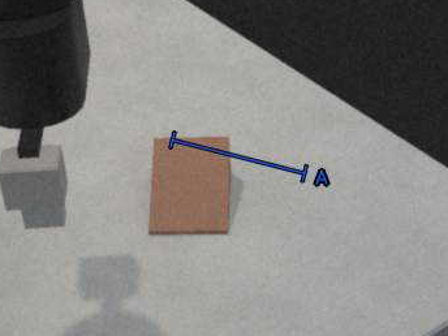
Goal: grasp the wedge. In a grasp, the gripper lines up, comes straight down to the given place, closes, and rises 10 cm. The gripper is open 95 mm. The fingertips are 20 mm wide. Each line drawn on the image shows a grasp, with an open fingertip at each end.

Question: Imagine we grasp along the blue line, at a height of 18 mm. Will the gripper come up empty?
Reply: Yes
